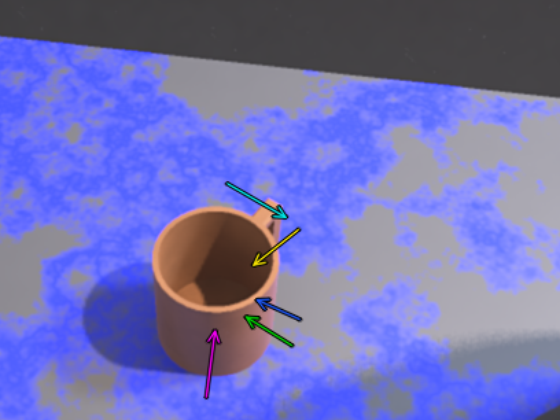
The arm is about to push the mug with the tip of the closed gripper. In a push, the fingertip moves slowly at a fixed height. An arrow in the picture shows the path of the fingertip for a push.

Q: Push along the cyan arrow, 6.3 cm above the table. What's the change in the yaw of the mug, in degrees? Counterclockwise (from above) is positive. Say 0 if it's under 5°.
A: -24
